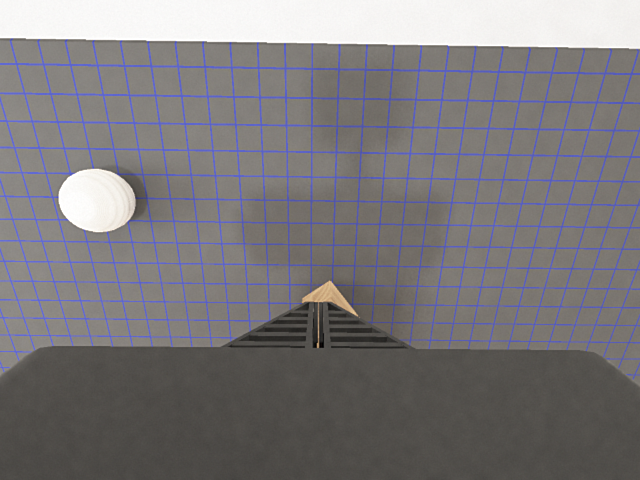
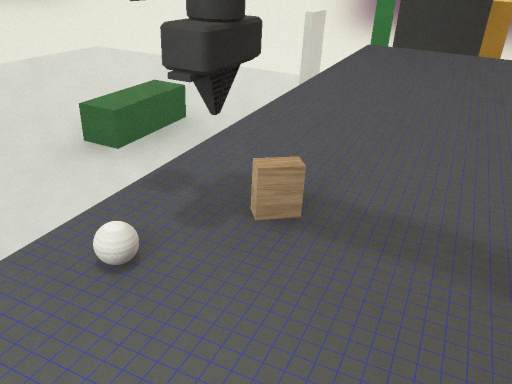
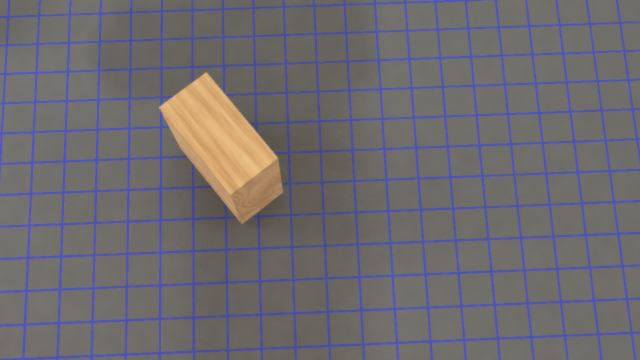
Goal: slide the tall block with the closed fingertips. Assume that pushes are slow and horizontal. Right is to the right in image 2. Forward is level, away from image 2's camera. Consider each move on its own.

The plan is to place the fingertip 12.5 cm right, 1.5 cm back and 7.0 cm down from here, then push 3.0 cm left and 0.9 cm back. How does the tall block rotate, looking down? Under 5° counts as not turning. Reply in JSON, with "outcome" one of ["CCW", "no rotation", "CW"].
{"outcome": "CW"}

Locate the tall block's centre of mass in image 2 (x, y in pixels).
(277, 188)

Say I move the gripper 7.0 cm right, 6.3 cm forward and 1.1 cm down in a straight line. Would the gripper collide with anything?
No
